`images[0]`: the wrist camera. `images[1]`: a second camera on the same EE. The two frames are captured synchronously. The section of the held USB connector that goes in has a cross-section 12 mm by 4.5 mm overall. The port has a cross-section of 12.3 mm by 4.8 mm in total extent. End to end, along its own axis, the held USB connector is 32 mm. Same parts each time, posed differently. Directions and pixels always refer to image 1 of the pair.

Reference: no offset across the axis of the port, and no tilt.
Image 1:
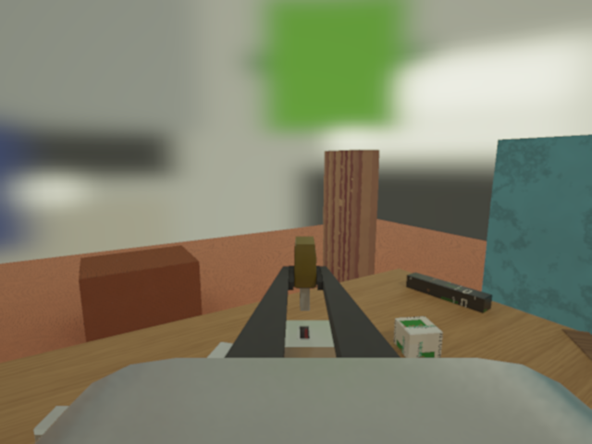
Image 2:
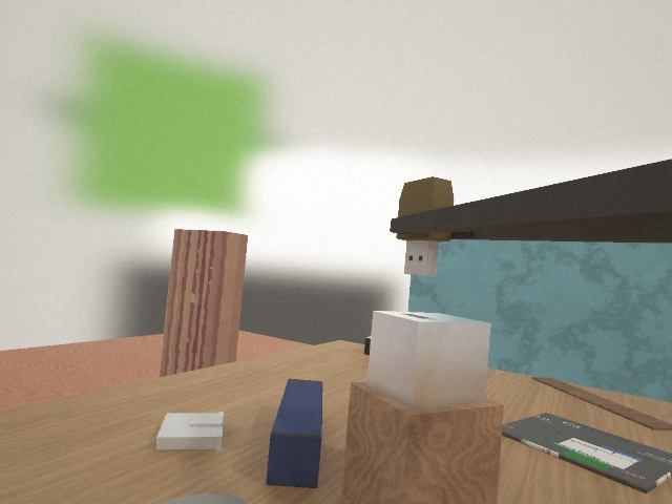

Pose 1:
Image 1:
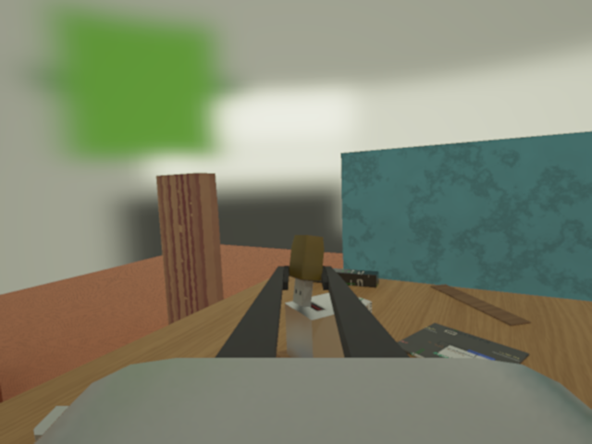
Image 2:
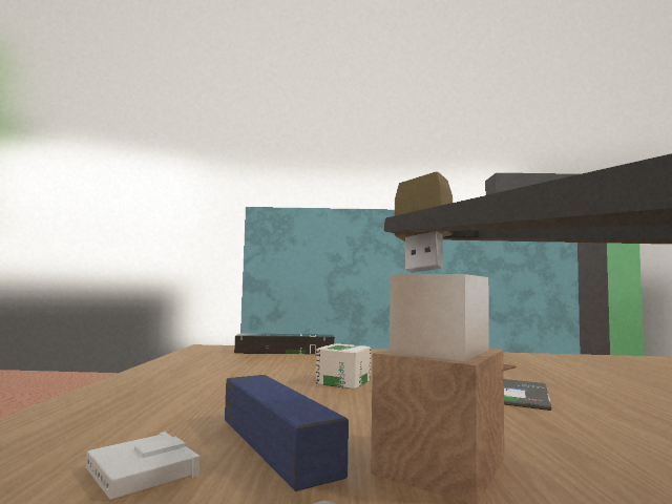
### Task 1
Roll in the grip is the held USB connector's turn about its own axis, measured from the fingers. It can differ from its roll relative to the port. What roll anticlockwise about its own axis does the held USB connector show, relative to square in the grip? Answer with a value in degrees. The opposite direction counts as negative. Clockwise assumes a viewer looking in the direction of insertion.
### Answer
21
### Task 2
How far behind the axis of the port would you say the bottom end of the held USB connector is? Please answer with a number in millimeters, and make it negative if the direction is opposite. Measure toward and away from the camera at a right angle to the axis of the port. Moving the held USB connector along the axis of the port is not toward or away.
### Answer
-1.7

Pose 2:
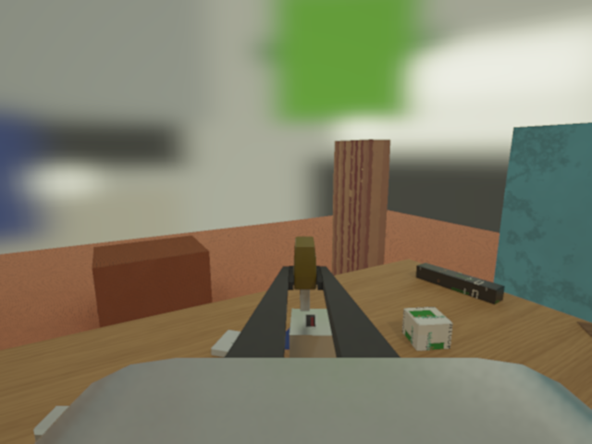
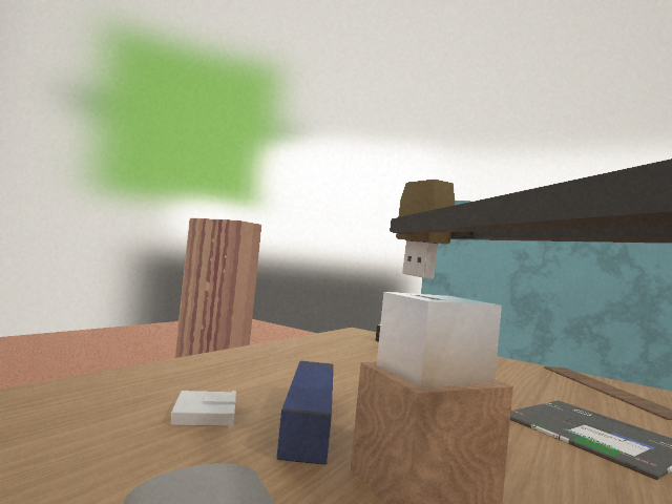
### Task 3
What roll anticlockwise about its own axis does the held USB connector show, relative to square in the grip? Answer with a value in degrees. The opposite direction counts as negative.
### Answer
0
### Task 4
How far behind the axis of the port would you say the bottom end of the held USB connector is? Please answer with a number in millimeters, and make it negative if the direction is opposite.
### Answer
2.4

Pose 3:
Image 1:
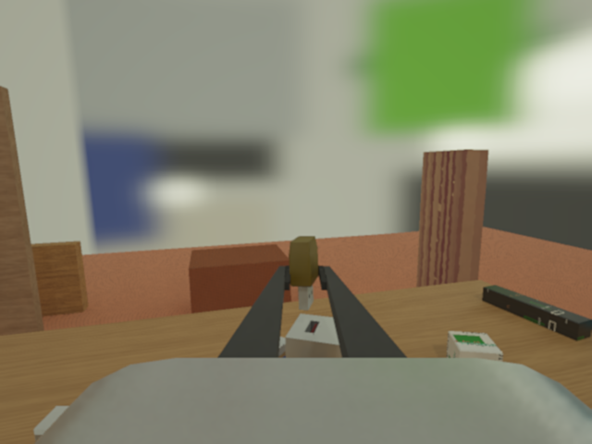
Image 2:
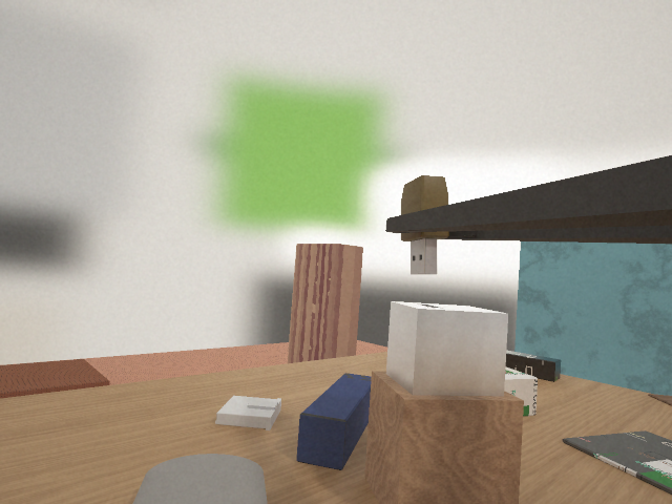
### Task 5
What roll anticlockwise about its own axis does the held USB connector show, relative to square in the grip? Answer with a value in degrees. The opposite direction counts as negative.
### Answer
-15
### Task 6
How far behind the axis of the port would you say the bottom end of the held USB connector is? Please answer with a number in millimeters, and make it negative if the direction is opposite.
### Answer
0.7

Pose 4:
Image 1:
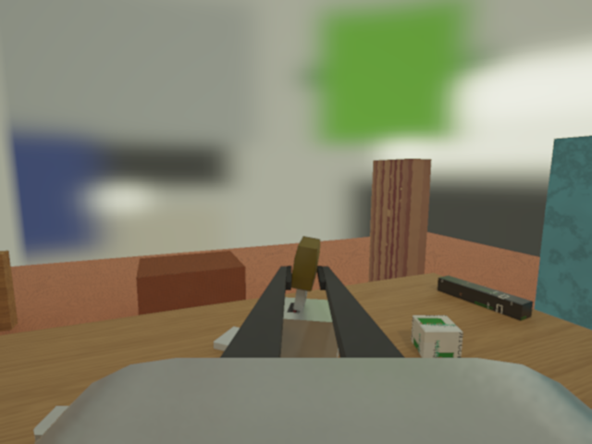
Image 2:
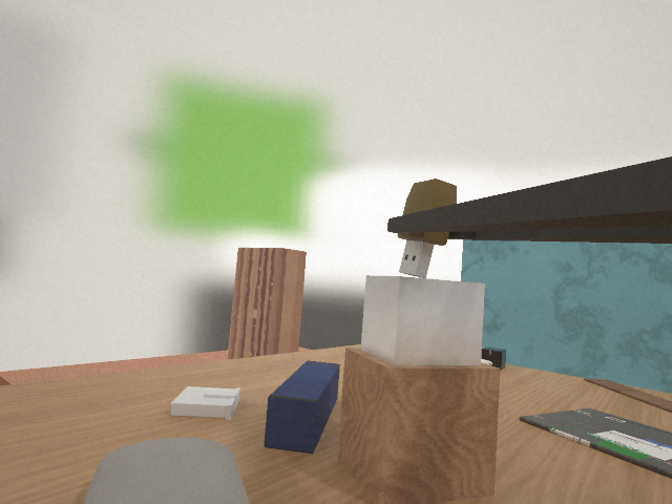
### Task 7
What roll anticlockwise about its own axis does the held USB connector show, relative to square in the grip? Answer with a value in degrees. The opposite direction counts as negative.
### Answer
-10
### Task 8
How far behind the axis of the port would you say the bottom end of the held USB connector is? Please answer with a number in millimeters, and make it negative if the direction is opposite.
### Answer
1.2
